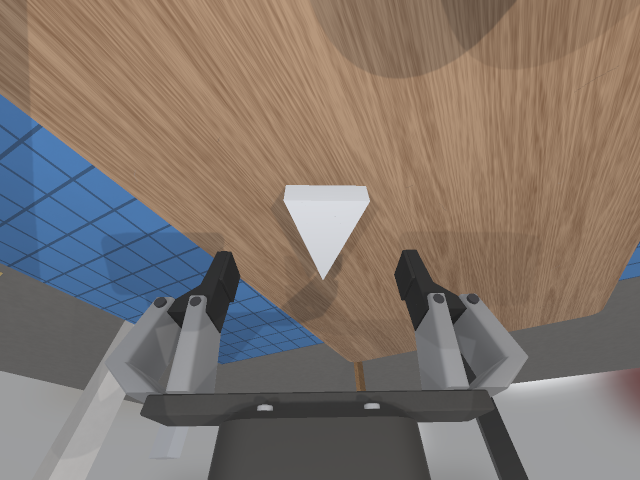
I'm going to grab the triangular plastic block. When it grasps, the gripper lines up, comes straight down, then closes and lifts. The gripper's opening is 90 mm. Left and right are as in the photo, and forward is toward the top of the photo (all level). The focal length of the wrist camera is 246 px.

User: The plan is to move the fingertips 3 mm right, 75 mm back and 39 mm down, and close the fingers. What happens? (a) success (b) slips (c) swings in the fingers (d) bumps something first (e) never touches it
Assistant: e

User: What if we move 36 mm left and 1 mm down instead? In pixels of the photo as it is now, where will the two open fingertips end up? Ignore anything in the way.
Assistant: (171, 263) and (332, 262)

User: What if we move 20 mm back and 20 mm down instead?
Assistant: (250, 260) and (384, 259)

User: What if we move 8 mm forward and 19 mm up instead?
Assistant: (223, 283) and (410, 281)

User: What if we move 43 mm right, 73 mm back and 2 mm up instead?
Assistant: (315, 327) and (433, 326)
